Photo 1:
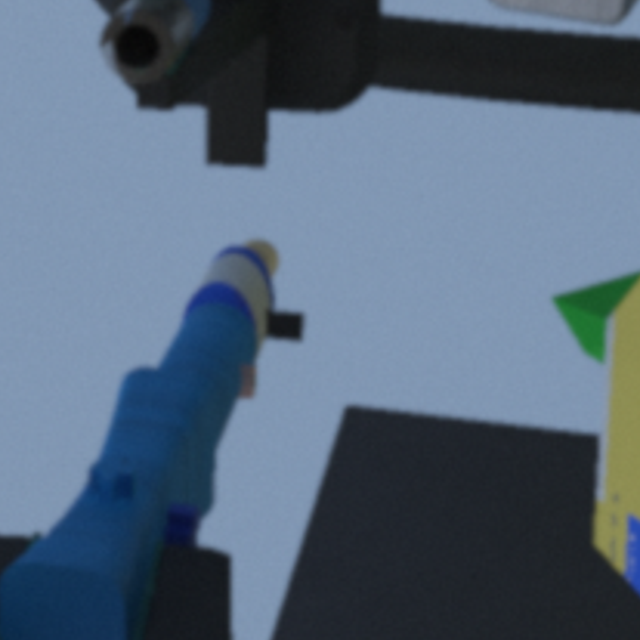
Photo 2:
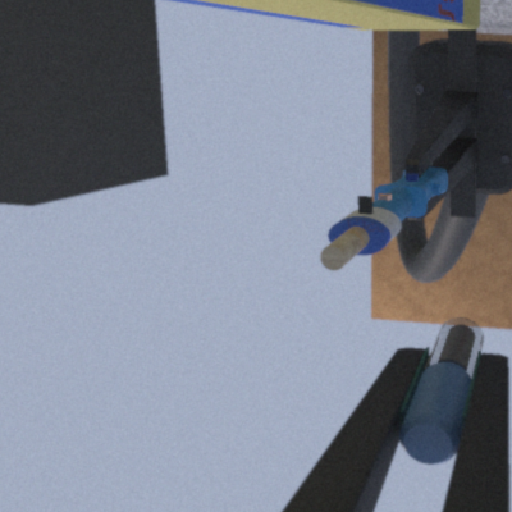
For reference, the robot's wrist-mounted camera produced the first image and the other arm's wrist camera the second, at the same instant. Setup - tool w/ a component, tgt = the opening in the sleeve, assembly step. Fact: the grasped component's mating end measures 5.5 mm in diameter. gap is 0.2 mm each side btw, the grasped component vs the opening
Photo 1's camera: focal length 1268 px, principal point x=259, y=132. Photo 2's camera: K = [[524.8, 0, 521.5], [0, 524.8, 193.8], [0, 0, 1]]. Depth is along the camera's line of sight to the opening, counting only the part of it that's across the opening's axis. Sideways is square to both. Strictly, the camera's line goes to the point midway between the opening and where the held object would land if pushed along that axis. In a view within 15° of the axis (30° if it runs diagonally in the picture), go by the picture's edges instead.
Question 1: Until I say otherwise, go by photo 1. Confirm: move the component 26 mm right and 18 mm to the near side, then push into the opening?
Not yet. That move goes the wrong way. Tilt the component's tail end 4 degrees right, pivoting on its tip. Move the component 26 mm left and 18 mm to the near side. Then guide it straight in.
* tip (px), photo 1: x=259, y=258
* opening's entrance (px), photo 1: x=136, y=47
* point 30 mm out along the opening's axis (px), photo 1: x=78, y=109
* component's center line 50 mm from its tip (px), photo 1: x=163, y=453
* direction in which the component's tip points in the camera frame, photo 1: [0.18, -0.27, 0.95]
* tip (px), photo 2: x=332, y=258
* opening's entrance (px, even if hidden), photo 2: x=461, y=336
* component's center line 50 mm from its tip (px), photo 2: x=402, y=199
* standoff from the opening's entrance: 0 mm
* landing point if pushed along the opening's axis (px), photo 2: x=331, y=259
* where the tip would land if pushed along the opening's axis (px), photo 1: x=259, y=257
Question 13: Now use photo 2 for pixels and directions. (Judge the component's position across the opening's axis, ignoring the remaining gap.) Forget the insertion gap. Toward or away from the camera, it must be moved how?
Away from the camera
